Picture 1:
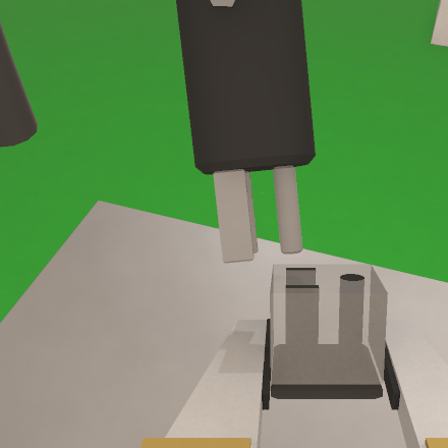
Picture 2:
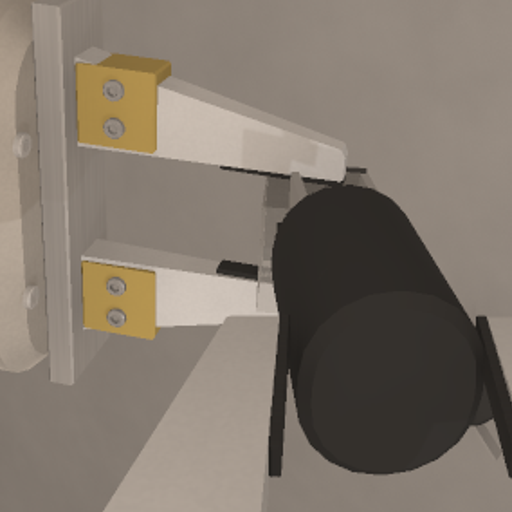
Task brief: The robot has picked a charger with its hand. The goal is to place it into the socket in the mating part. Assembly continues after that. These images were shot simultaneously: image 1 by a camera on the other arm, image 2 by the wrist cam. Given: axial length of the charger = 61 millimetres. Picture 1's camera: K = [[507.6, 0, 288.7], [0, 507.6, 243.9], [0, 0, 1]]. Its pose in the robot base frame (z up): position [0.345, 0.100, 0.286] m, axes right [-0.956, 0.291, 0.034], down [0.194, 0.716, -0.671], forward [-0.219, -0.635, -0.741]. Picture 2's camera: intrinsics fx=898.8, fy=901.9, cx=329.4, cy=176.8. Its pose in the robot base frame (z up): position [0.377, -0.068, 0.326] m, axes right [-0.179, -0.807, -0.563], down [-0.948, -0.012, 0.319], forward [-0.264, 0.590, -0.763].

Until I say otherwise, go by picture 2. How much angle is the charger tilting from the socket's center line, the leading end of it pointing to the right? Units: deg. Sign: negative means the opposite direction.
-8
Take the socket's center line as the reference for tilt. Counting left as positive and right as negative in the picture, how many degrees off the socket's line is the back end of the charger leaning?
-8°
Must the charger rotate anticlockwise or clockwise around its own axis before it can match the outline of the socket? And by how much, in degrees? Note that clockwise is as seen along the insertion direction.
0 degrees
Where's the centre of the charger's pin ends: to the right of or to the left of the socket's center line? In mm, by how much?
right, 3 mm
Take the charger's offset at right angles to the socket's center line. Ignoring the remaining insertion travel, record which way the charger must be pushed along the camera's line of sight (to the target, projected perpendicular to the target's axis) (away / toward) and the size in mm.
Away, 13 mm
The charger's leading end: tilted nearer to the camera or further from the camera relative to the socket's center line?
further
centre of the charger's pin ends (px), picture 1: (265, 255)
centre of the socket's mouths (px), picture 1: (325, 277)
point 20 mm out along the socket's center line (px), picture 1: (326, 185)
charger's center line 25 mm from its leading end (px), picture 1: (253, 139)
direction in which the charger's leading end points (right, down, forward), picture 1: [0.10, 0.99, 0.10]
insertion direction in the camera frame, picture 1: [0.00, 0.97, 0.23]
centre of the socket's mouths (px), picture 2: (312, 264)
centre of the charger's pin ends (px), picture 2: (326, 215)
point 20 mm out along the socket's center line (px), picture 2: (310, 320)
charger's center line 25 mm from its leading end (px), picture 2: (347, 271)
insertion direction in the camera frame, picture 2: [0.00, -0.40, 0.92]
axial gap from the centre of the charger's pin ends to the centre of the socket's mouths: 4 mm
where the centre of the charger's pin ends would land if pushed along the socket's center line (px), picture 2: (326, 204)
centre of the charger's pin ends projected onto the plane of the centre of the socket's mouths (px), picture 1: (265, 275)
